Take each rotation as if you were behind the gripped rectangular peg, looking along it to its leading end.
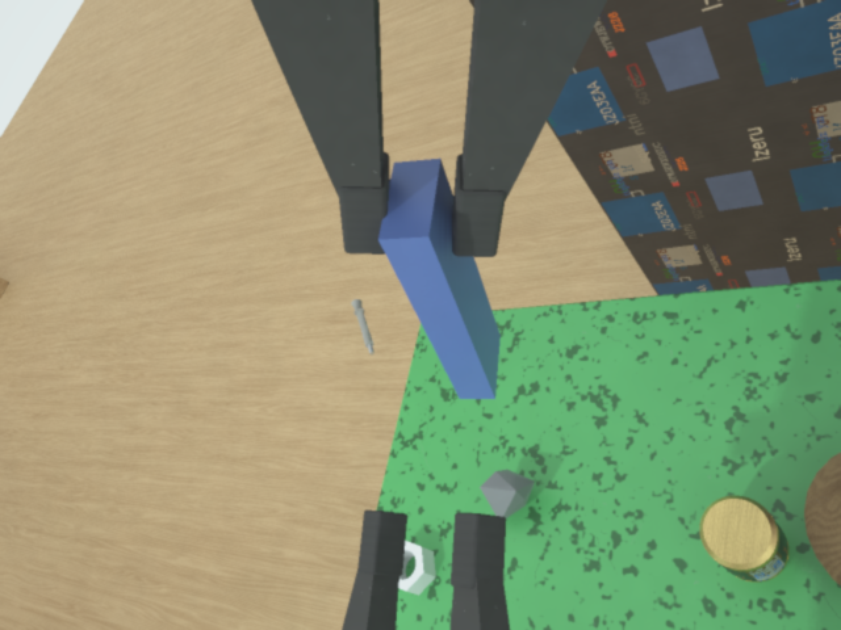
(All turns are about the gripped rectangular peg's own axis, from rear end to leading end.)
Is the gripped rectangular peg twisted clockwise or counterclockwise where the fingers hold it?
Clockwise

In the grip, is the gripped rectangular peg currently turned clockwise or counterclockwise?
Clockwise

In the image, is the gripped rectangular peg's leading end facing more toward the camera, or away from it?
Away
